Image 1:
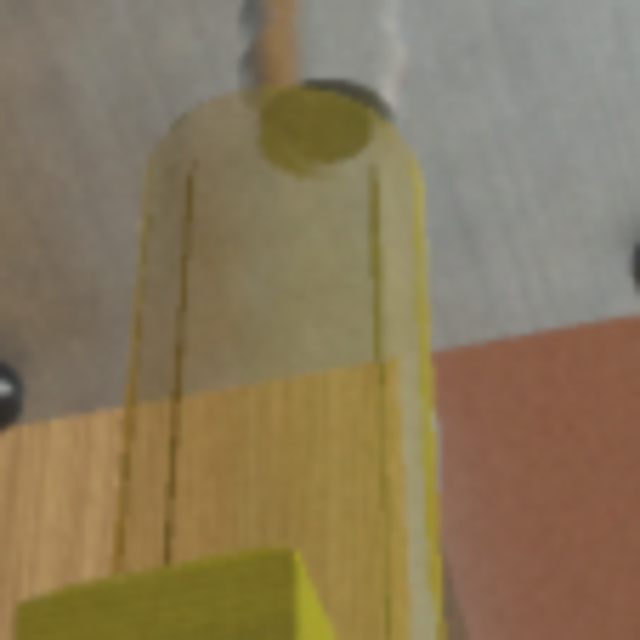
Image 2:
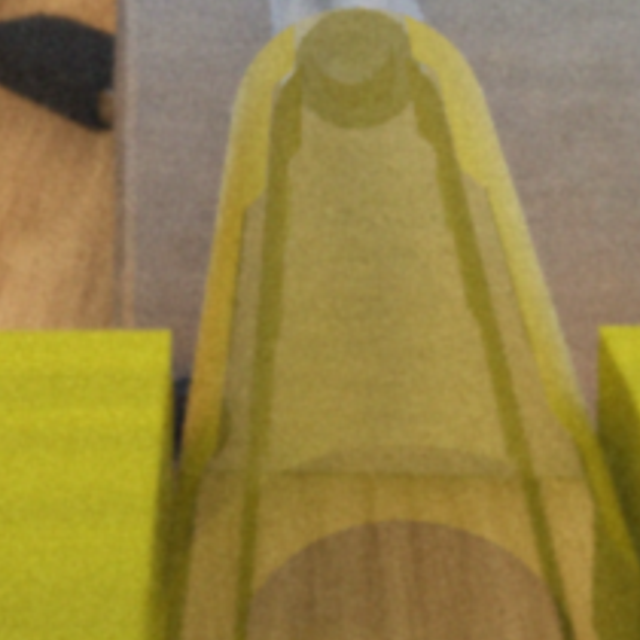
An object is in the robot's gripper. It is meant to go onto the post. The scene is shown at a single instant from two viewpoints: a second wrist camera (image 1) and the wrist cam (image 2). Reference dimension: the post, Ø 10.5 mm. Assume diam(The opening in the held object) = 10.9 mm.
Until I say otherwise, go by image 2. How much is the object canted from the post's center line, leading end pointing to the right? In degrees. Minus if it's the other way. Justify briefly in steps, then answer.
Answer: Leading end at [359, 128]
30 mm back along its center line: [380, 379]
If it were straight, that would be at [415, 376]
The difference has a component of 34.7 px to the left
At about 23.35 px/mm, that's 34.7 / 23.35 = 1.5 mm
Its rear end leans asin(1.5 / 30) = 3° that way, so its leading end points to the right
So: 3

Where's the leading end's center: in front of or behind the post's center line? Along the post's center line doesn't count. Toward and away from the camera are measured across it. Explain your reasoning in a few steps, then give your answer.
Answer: Image 2: leading end at [359, 128], post at [357, 69]
Image 1: leading end at [283, 189], post at [327, 130]
Let g be the gap along the axis, d the offset away from image 2's camera, and s the offset to the right in image 2
s ≈ -0.7 mm
In image 2 it looks 3.6 mm out along the axis: 0.32 g + 0.95 d + 0.01 s = 3.6
In image 1 it looks 3.1 mm out along the axis: 0.72 g + 0.33 d + 0.61 s = 3.1
Solving: g = 3.7 mm, d = 2.5 mm
So: Behind

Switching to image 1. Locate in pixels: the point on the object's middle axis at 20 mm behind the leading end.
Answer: [277, 485]

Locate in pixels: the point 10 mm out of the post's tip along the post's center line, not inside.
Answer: [330, 268]

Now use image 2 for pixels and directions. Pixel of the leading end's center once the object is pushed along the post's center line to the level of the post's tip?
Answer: [354, 107]

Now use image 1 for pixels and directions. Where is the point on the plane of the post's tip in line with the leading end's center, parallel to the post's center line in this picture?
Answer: [283, 137]

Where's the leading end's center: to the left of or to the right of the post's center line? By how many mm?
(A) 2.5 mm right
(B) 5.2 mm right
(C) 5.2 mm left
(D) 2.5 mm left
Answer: D

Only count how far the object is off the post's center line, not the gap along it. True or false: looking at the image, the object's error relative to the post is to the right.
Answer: False
